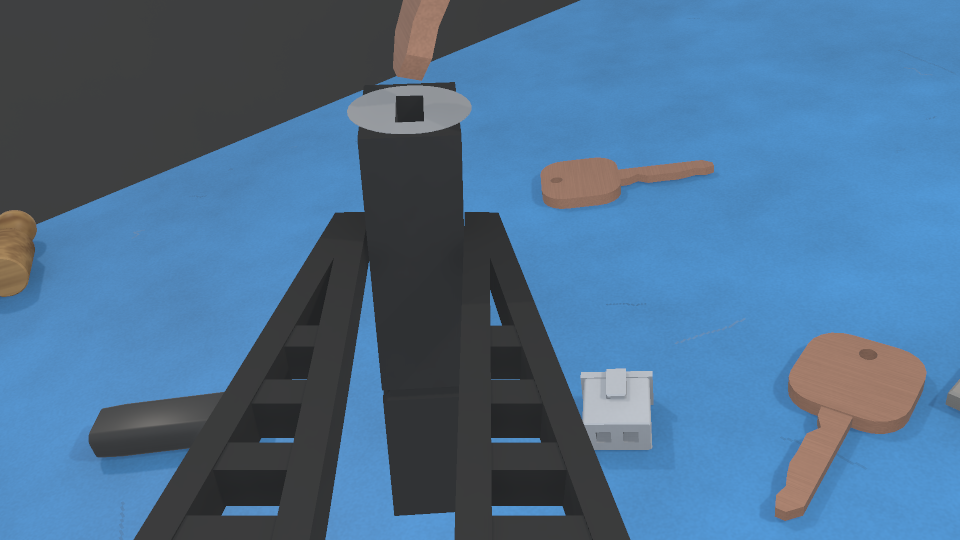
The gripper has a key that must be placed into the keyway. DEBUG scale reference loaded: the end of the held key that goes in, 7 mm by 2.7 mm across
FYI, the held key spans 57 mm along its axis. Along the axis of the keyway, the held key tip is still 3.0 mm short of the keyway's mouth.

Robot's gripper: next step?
Swing the key's rear end 18° left and 3° farther from the camera, pivoting on its tip. Roll it 13° clockwise, as seen from its rear end. Move the key 2.0 mm closer to the camera. Then push it straight in.
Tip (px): (407, 74)
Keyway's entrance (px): (409, 108)
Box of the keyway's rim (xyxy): [395, 95, 424, 122]
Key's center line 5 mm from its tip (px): (419, 29)
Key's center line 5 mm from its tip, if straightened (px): (404, 26)
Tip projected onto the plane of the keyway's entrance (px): (409, 101)
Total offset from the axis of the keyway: 2.0 mm
